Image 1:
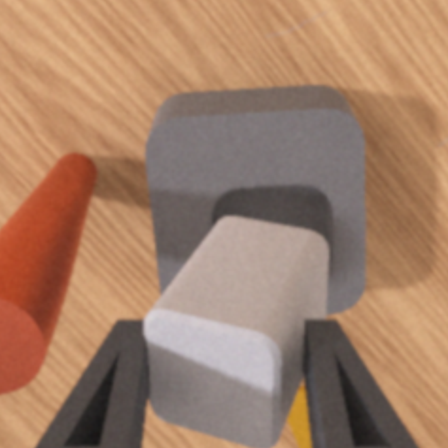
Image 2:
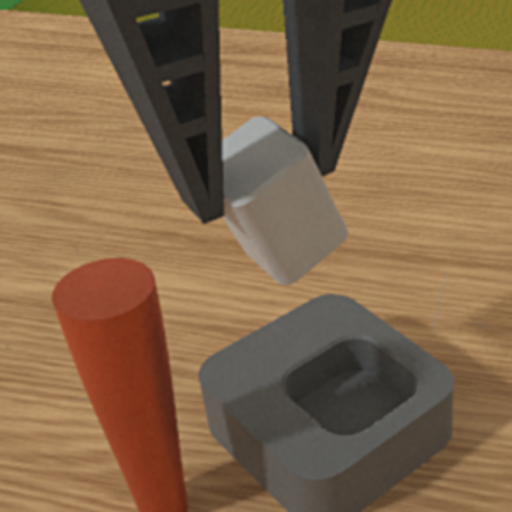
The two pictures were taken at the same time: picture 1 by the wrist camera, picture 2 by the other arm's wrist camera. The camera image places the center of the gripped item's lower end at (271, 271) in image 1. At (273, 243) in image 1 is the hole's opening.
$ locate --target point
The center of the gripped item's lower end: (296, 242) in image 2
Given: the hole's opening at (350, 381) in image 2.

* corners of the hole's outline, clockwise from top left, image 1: (209, 191), (332, 184), (335, 291), (217, 297)
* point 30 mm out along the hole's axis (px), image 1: (282, 319)
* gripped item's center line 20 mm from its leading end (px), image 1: (233, 339)
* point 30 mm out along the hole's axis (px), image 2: (344, 291)
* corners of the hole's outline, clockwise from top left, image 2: (272, 380), (357, 328), (429, 382), (343, 442)
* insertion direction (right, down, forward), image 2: [-0.01, 0.81, 0.58]
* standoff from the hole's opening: 37.2 mm
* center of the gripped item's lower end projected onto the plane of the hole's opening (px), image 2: (308, 354)
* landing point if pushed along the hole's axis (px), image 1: (263, 184)
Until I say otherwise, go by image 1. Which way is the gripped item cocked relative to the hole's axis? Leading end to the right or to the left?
right
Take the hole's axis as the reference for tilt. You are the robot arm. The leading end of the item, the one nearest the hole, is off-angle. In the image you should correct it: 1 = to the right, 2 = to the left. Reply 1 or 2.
2
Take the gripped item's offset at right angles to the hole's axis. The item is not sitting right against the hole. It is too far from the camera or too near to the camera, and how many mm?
Too near to the camera, by 15.5 mm.
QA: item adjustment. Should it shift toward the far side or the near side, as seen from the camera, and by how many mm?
Far side, 15.5 mm
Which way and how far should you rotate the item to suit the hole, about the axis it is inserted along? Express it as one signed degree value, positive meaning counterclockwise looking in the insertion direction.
+4°
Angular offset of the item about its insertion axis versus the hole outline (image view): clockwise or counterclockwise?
clockwise
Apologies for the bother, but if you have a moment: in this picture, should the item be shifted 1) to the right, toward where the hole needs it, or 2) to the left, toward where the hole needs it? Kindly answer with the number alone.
1
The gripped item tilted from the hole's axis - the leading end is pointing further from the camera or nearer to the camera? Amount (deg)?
0°
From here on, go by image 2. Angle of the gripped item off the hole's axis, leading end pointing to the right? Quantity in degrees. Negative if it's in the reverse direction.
16
